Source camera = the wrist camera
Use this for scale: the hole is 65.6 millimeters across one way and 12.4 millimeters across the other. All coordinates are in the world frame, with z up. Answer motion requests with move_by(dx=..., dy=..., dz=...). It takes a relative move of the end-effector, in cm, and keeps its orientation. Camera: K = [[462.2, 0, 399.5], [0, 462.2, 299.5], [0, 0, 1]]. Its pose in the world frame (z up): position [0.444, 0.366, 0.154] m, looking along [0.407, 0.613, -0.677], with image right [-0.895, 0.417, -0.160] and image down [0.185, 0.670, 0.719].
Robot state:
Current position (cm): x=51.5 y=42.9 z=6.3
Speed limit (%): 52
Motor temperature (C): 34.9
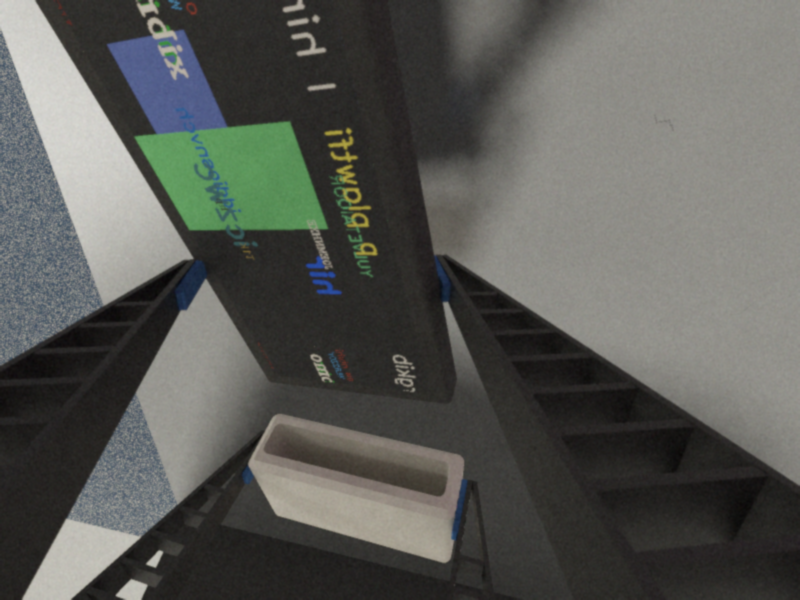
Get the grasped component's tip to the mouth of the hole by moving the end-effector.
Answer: move_by(dx=1.1, dy=2.4, dz=1.5)

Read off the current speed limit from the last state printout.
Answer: 52%
